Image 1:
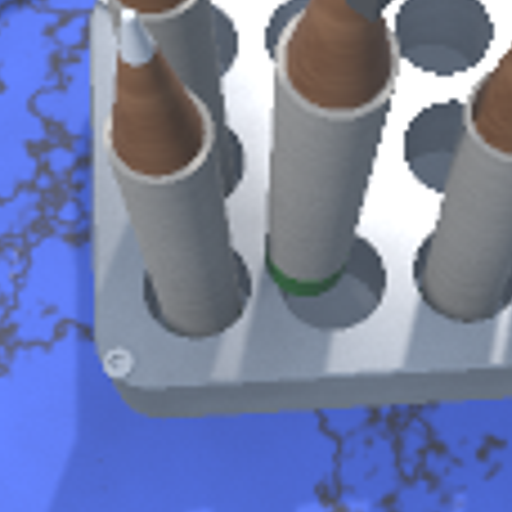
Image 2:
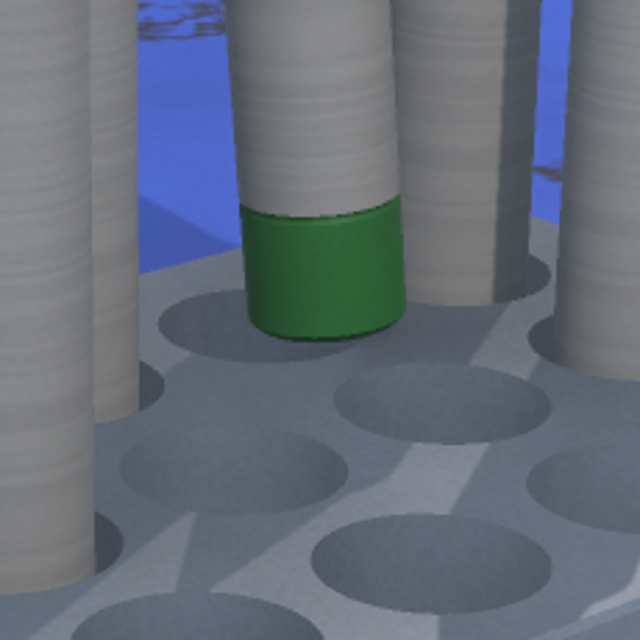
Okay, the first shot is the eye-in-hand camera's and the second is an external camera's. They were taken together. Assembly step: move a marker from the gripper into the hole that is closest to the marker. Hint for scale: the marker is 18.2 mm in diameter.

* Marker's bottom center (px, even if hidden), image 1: (305, 258)
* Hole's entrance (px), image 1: (332, 278)
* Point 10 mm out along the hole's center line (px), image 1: (333, 263)
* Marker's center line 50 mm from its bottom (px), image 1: (317, 188)
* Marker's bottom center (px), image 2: (327, 319)
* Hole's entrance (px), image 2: (262, 325)
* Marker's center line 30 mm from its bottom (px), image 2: (310, 58)
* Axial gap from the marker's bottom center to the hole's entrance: 0.9 mm
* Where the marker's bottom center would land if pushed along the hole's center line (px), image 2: (327, 326)
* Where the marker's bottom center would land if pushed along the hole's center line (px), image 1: (305, 259)
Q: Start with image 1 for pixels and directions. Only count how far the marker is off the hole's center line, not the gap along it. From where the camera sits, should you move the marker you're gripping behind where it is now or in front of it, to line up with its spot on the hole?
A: In front
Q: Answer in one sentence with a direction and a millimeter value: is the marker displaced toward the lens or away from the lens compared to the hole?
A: It is displaced 4.4 mm away from the lens.
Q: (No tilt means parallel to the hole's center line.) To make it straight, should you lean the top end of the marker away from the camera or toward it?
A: away
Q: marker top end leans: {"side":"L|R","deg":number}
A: {"side":"R","deg":3}
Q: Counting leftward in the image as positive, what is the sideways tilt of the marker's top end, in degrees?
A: -3°
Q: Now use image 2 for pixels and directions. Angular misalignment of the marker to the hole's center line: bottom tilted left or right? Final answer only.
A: Right
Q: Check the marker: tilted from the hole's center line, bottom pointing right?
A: Yes
